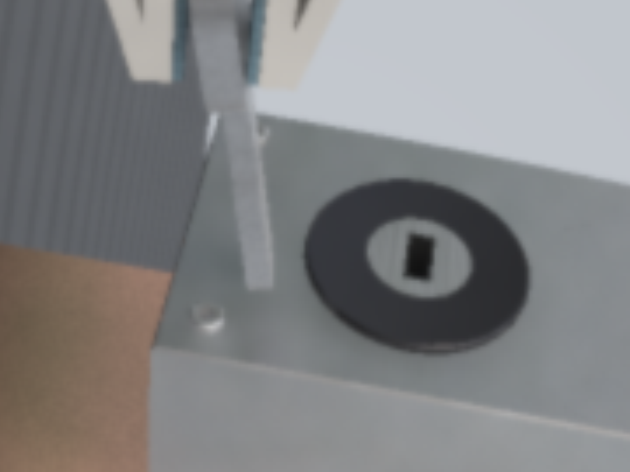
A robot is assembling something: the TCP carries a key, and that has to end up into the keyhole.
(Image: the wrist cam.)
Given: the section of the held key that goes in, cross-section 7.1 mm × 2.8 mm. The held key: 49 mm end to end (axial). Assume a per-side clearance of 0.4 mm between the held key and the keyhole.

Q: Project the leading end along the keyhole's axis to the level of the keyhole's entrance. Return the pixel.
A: [259, 294]

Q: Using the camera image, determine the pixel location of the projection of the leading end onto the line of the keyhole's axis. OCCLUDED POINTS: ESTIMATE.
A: [422, 244]

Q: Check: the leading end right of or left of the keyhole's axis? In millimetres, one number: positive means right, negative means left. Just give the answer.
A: -18

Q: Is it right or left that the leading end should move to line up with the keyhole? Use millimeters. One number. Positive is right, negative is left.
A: +18

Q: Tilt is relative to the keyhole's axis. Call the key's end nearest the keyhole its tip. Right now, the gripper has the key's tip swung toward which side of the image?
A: Right

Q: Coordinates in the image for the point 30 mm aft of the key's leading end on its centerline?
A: [234, 85]

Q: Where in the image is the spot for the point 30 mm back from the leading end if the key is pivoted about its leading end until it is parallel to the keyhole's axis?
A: [285, 84]

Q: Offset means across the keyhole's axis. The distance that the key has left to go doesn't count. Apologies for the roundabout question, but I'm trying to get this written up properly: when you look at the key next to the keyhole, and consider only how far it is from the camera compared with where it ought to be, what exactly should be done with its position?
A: Move it farther from the camera

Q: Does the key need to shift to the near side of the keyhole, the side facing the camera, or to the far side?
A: far

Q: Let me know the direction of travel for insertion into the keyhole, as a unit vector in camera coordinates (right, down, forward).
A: [-0.07, 0.60, 0.80]

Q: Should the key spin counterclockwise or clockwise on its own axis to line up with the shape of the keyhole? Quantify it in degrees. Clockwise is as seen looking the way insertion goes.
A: Clockwise, 8°

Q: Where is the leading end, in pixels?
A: [261, 282]

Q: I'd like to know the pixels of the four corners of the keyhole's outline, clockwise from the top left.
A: [408, 232], [435, 237], [431, 282], [402, 277]

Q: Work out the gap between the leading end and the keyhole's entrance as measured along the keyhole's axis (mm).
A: 2 mm

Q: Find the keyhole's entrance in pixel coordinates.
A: [419, 257]

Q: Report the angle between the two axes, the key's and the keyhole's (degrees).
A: 10°
